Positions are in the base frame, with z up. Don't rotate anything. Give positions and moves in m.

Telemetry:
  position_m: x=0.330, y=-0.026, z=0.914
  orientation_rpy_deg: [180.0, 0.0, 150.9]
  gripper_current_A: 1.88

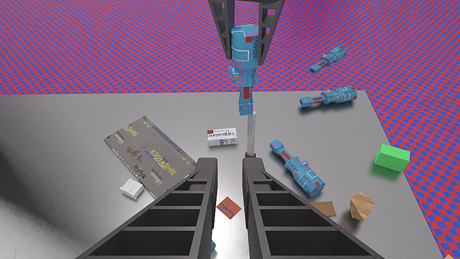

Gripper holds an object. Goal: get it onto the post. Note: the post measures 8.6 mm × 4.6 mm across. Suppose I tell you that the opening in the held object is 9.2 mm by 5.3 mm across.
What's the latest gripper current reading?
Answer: 1.88 A

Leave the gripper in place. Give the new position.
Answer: x=0.330, y=-0.026, z=0.914
